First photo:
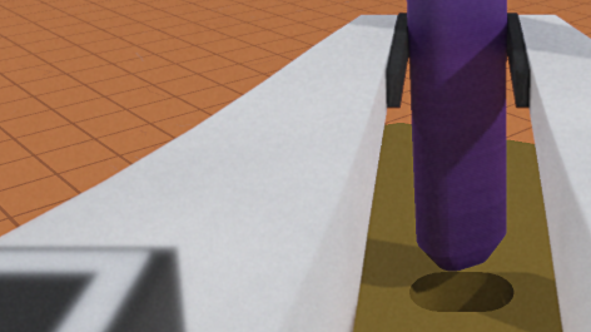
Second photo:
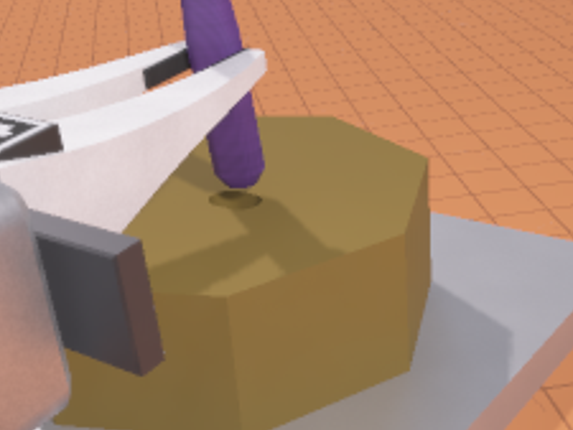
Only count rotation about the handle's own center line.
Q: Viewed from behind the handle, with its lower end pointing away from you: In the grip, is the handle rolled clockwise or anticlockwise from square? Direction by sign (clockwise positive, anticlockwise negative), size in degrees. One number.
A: -25
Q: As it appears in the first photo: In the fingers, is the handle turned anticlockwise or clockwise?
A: anticlockwise
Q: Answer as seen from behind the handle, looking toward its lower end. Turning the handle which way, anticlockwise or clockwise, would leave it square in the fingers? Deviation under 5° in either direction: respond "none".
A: clockwise
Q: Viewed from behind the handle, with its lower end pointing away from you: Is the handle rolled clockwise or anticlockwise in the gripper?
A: anticlockwise
